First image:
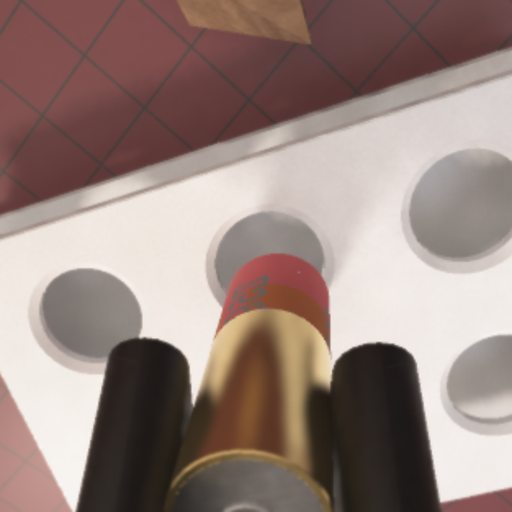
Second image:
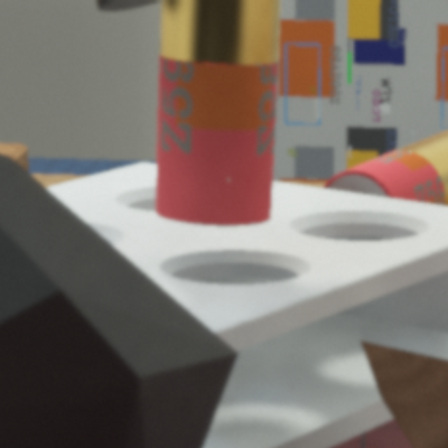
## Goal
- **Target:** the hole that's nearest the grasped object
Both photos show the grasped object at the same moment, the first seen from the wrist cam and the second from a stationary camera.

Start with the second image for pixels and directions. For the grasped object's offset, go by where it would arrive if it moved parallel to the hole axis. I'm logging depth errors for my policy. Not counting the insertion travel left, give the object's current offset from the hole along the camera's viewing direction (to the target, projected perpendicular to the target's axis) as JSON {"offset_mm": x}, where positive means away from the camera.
{"offset_mm": 2}

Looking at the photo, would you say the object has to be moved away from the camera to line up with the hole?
No

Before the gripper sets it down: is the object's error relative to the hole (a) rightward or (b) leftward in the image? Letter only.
b

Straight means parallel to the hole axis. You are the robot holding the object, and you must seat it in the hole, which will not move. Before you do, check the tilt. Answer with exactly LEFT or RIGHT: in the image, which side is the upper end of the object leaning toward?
RIGHT

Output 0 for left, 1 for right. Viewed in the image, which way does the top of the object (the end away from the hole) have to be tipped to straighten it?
0

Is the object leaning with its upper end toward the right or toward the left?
Its upper end is leaning toward the right.

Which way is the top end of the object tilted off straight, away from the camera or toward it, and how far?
Away from the camera, 2.3 degrees

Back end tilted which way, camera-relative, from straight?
Away from the camera.

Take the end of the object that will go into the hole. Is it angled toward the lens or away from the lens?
Toward the lens
